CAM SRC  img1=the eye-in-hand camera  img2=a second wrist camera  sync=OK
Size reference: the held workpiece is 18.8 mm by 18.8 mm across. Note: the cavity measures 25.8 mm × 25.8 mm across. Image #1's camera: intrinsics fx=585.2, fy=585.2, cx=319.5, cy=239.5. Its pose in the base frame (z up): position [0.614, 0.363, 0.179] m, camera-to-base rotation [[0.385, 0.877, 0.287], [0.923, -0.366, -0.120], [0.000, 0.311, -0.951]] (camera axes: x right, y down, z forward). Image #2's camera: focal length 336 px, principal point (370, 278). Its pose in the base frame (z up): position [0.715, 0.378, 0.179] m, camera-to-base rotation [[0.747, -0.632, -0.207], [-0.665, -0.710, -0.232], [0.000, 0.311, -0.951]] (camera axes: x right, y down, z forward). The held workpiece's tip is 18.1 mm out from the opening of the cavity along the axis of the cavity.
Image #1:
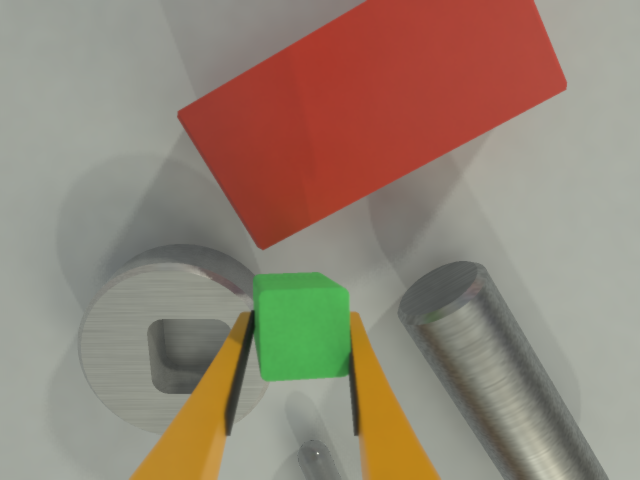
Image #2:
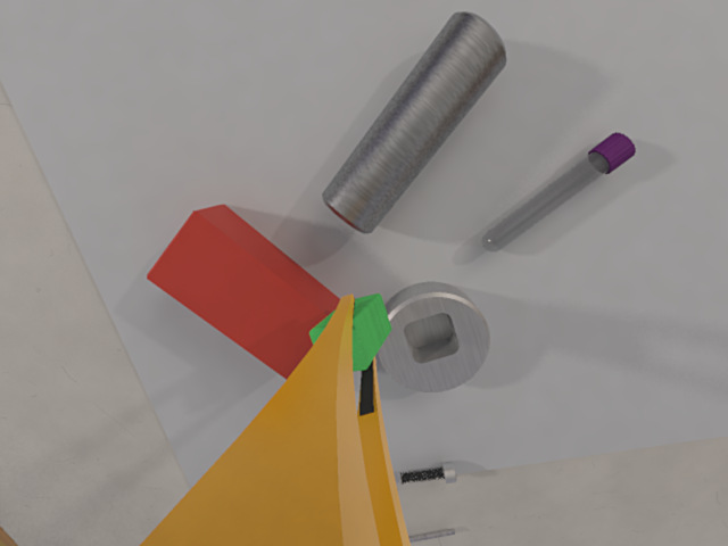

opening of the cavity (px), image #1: (191, 357)
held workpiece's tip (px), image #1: (289, 308)
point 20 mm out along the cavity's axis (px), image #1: (176, 393)
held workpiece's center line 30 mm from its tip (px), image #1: (302, 329)
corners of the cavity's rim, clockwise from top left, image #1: (145, 319), (231, 319), (235, 393), (153, 393)
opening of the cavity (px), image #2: (431, 338)
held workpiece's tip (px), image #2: (368, 316)
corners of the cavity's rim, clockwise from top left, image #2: (401, 325), (449, 310), (461, 352), (415, 365)
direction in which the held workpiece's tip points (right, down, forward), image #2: [0.31, -0.25, 0.92]
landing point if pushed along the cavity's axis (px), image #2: (368, 301)
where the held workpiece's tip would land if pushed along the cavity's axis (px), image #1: (292, 282)
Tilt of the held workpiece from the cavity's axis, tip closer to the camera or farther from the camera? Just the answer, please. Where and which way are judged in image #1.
farther
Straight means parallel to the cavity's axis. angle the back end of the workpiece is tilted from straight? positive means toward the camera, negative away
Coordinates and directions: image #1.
+17.7°
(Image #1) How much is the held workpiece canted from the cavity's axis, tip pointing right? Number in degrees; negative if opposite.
-3.5
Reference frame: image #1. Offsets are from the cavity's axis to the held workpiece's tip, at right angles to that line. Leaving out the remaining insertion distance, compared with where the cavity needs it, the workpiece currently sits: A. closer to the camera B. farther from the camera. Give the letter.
A
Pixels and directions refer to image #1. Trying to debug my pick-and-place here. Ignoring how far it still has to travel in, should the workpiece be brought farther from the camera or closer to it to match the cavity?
Farther
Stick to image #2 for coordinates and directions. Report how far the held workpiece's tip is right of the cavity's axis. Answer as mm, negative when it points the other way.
-28.5
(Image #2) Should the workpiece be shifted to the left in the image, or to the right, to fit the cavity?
It should be shifted to the right.
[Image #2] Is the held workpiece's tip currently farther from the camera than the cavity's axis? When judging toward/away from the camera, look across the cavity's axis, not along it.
no
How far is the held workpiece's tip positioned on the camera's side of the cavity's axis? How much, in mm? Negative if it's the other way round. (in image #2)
27.9
